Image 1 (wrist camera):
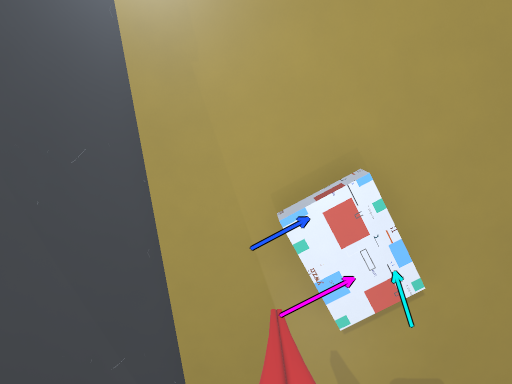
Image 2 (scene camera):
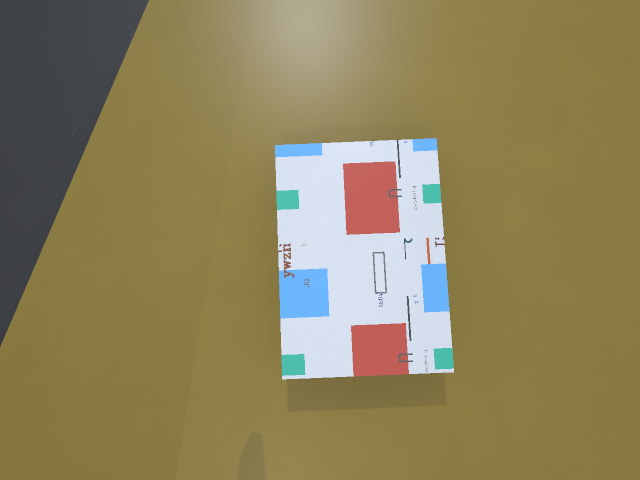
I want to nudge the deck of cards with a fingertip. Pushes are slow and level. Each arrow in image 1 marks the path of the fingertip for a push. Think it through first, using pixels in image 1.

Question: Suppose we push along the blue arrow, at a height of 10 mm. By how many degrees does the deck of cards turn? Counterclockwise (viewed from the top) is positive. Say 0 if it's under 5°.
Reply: Center of mass: (350, 250)
Path: (252, 248) to (307, 218)
Looking along the push, its line passes 37 mm left of the center of mass.
Pushing on the left turns it clockwise.
Answer: -16
